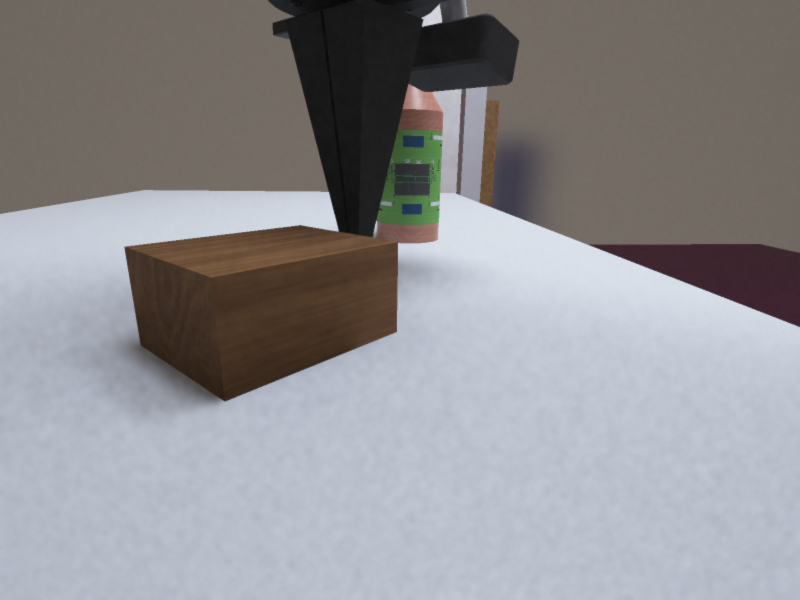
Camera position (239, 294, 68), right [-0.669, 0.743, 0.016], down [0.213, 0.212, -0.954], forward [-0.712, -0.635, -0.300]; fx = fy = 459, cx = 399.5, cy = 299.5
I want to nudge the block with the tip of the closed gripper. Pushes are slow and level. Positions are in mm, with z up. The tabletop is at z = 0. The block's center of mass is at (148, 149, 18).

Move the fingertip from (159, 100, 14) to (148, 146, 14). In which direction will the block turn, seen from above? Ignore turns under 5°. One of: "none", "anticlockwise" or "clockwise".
none
